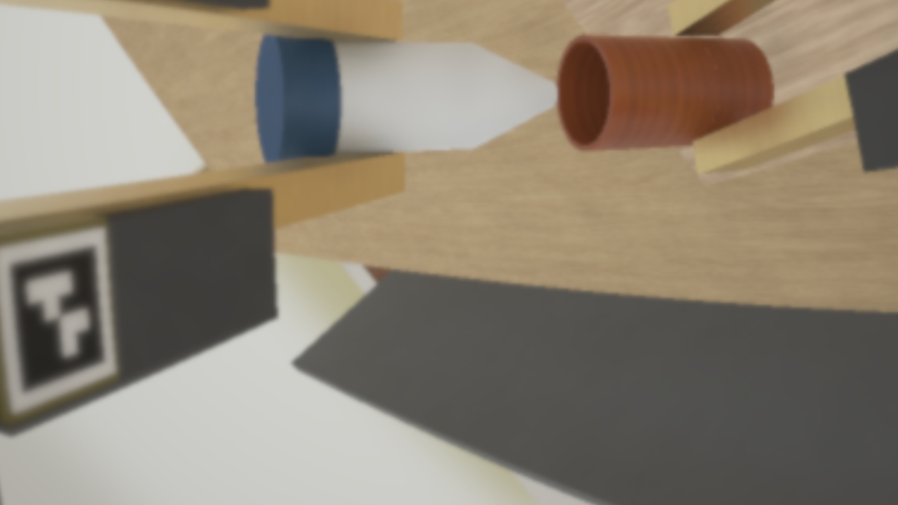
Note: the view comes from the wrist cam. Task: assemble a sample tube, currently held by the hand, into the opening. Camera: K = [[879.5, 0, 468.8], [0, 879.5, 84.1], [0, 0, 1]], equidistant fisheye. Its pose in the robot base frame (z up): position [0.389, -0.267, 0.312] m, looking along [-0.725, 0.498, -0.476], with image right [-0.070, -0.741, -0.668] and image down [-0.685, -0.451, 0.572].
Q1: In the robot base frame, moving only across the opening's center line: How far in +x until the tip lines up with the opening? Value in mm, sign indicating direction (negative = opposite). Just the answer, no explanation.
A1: -1.9

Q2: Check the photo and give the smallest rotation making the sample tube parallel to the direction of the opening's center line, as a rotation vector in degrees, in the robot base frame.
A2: [-2, -2, 2]

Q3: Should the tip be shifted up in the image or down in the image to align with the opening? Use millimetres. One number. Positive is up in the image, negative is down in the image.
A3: 0.1

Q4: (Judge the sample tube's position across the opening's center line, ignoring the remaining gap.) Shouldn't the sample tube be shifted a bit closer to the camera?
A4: No

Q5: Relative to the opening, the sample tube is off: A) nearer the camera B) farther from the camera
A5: A

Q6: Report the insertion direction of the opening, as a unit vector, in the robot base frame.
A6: [-0.33, -0.50, -0.80]

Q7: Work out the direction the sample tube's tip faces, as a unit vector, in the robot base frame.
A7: [-0.37, -0.46, -0.81]

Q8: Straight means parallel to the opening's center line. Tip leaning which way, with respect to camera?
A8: Away from the camera.
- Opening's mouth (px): (582, 93)
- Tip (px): (551, 94)
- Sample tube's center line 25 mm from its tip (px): (446, 96)
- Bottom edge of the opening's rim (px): (583, 145)
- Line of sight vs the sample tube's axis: 60 degrees
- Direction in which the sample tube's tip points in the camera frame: [0.91, -0.01, 0.42]
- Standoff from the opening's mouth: 9.6 mm
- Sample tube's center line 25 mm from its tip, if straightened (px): (444, 96)
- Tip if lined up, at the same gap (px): (545, 93)
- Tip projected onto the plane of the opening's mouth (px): (589, 93)
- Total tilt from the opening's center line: 3 degrees
